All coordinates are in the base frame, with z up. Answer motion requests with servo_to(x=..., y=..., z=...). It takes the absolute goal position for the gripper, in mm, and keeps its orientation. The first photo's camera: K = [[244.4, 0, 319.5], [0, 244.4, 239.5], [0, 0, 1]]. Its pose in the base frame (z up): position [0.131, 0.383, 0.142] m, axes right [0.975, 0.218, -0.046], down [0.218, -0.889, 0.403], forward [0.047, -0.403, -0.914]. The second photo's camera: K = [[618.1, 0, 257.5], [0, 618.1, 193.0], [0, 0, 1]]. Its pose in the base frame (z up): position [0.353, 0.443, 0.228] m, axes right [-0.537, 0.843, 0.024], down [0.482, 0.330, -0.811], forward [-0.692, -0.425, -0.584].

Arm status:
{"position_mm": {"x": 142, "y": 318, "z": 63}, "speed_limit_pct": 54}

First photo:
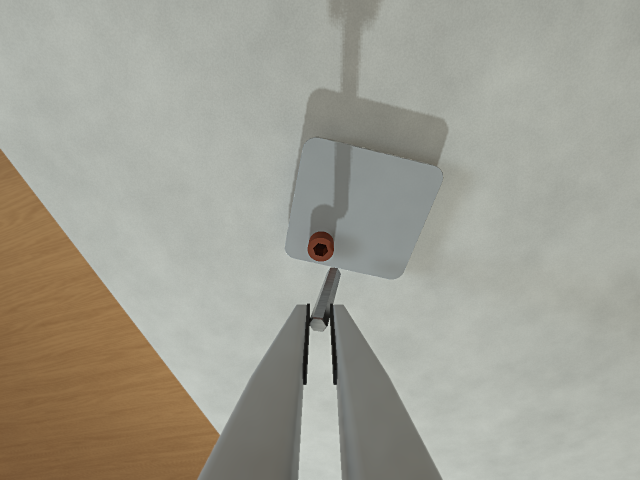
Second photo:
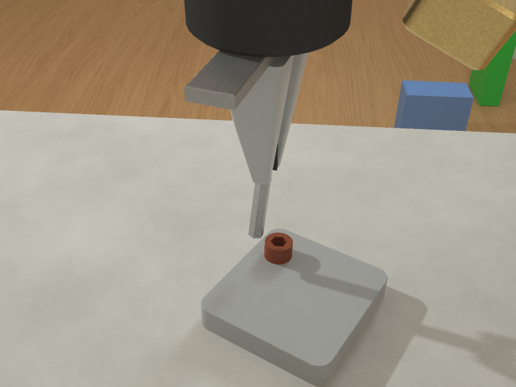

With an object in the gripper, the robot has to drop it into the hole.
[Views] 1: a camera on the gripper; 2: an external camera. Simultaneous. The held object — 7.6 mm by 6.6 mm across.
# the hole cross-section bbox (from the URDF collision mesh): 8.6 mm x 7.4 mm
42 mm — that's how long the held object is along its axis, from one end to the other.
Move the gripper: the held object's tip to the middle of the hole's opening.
servo_to(x=132, y=326, z=56)
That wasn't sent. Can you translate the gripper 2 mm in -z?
servo_to(x=142, y=318, z=61)
